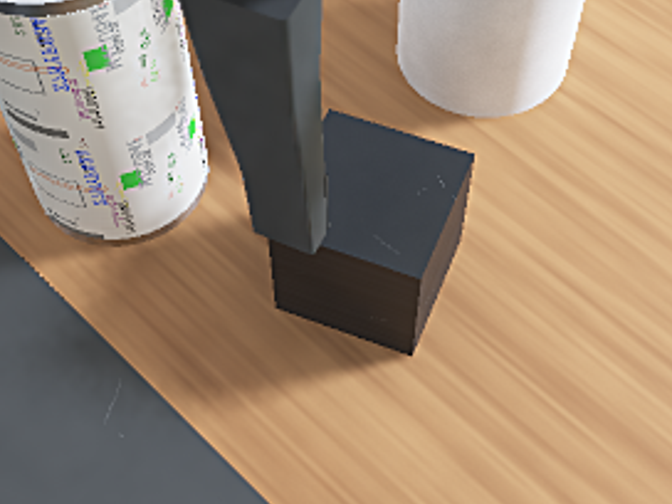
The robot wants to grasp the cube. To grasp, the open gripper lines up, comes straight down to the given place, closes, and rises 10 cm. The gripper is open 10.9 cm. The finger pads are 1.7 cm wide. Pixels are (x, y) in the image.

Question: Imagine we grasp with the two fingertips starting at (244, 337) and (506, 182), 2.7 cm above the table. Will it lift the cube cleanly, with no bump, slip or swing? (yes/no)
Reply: yes
